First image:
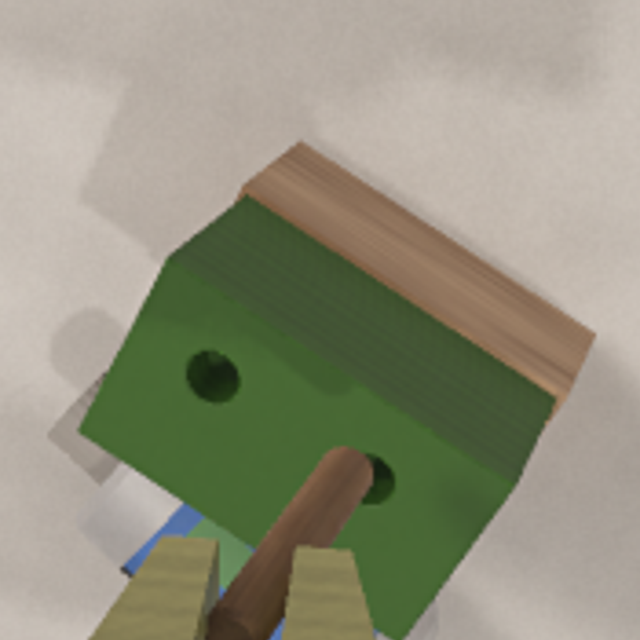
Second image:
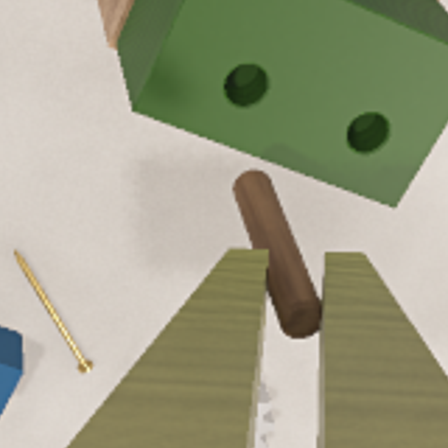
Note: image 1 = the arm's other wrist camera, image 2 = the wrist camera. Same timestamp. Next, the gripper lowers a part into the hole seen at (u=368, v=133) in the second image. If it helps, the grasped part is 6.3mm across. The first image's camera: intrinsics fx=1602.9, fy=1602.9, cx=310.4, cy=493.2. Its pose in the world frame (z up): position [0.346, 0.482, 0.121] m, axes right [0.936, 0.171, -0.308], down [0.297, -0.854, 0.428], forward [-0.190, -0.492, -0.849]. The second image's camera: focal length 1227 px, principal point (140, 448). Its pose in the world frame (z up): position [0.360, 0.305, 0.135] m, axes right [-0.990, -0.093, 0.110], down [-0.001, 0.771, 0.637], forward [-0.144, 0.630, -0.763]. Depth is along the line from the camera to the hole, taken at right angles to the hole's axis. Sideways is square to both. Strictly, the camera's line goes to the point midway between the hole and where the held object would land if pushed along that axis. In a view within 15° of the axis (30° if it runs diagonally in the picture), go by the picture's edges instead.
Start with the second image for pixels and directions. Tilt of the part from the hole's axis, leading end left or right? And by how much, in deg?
0 degrees
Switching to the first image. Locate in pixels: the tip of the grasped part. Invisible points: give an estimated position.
(348, 469)
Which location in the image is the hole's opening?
(211, 378)
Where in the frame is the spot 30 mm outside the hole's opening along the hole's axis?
(115, 477)
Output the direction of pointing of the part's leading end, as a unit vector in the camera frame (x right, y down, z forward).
[0.31, -0.43, 0.85]
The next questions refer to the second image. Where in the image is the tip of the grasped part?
(251, 185)
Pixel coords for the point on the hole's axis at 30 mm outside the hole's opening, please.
(417, 220)
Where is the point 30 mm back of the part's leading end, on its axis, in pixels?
(289, 286)
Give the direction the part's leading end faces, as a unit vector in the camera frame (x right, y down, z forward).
[-0.11, -0.64, 0.76]
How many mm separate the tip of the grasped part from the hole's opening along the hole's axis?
16.1 mm
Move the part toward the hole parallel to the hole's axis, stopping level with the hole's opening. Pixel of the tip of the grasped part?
(234, 140)
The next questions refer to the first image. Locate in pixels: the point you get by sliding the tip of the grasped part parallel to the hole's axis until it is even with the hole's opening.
(385, 415)
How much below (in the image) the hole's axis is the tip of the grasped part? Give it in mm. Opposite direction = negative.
2.0
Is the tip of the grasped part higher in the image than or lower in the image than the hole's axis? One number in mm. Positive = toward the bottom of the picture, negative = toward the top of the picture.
2.0
